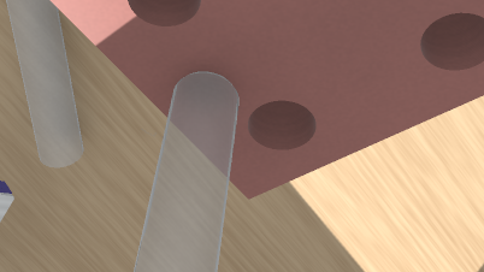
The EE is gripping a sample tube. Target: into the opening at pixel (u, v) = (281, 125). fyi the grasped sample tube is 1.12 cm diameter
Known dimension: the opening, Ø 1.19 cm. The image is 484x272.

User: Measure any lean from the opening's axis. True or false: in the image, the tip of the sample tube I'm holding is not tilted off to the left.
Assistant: True
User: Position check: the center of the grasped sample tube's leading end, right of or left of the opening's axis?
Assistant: Left
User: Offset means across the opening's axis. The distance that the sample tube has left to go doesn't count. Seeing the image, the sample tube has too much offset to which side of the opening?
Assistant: The left
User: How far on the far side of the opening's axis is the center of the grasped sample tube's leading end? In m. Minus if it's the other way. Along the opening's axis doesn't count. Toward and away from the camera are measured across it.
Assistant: -0.008
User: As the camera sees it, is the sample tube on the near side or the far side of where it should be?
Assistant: the near side
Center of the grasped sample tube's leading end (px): [206, 94]
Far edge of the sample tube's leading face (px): [206, 116]
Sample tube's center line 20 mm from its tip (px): [190, 184]
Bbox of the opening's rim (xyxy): [247, 100, 316, 149]
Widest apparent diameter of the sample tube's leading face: 59 px
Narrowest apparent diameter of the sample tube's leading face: 44 px
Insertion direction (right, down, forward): [0.07, -0.55, 0.83]
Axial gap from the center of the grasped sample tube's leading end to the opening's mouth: 0.001 m
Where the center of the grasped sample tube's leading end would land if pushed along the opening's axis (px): [207, 88]
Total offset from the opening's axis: 0.015 m
